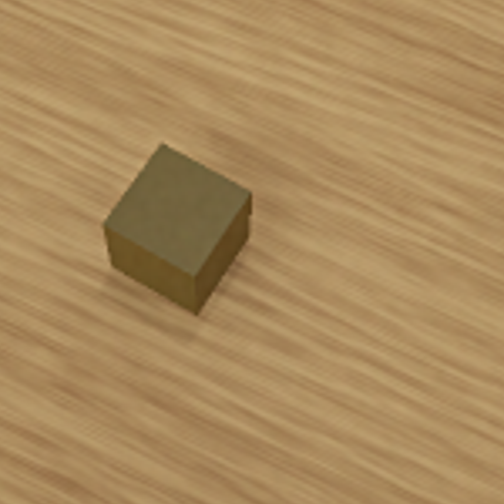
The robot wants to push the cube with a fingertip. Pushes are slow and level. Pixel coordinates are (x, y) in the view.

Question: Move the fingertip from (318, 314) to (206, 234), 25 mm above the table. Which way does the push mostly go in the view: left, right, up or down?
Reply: left

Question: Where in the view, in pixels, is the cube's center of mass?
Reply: (179, 230)

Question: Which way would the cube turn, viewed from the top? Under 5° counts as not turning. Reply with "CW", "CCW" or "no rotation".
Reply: no rotation
